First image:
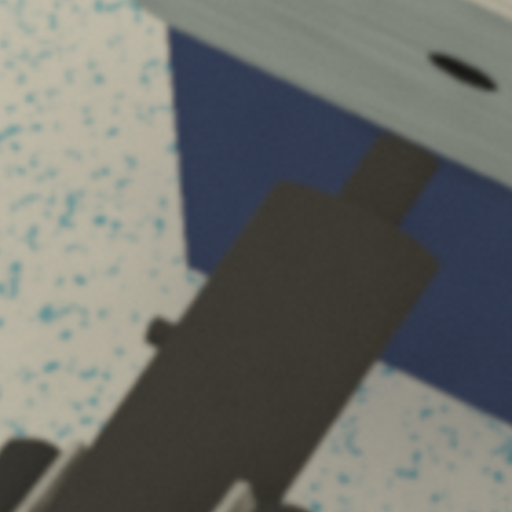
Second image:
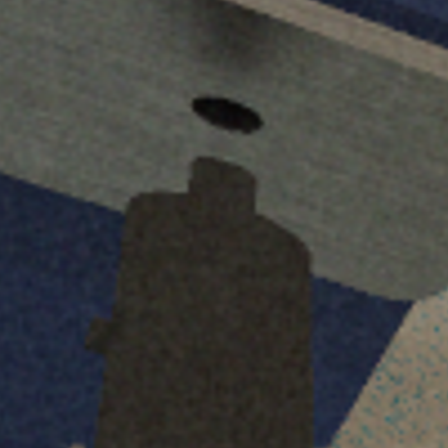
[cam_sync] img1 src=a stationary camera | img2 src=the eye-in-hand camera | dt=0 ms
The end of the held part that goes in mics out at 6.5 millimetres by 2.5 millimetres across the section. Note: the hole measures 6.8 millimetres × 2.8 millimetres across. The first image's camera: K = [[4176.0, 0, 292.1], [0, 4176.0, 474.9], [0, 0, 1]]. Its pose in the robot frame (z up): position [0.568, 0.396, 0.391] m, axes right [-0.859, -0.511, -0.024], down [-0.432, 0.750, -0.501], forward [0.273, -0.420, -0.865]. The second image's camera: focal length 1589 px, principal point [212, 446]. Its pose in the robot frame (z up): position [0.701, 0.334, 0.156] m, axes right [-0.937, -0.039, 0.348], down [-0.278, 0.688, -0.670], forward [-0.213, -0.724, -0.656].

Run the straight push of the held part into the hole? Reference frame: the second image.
Yes. It's lined up and straight, so guide it straight in.
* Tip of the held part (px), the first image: [410, 148]
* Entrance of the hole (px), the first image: [463, 72]
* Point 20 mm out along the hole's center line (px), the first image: [353, 229]
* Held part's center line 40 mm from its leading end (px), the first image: [181, 478]
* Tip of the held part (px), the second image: [224, 171]
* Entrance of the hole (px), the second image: [227, 114]
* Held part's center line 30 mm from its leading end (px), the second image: [210, 384]
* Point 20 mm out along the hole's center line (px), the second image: [220, 236]
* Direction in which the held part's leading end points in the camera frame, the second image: [0.04, -0.69, 0.72]
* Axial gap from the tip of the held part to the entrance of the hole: 9.7 mm
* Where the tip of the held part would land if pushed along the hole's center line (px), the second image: [227, 115]
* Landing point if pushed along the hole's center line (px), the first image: [463, 72]
